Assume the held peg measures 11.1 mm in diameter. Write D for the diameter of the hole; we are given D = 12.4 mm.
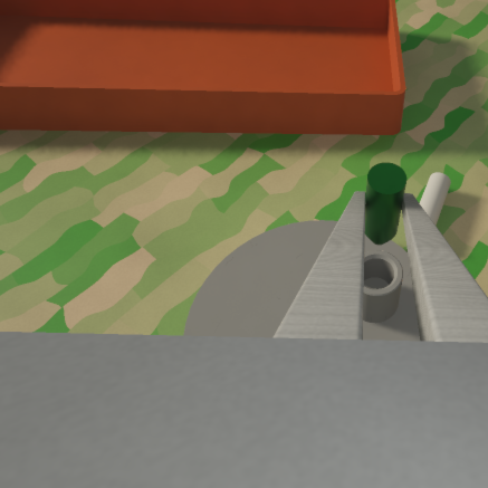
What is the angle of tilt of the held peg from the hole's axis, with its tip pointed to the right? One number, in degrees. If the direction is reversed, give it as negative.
-1

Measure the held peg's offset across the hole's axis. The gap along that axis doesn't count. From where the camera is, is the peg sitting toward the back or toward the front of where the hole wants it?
back

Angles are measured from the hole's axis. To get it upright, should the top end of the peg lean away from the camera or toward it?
away

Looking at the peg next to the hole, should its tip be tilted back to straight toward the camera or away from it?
Its tip should be tilted back toward the camera.

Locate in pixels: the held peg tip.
(379, 237)

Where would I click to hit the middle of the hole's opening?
(377, 271)

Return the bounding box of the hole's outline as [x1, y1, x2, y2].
[359, 256, 394, 287]

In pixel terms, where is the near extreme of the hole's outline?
(375, 287)

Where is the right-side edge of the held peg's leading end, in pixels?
(387, 238)

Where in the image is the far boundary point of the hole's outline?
(378, 256)

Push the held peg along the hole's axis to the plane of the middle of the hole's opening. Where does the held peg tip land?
(376, 260)
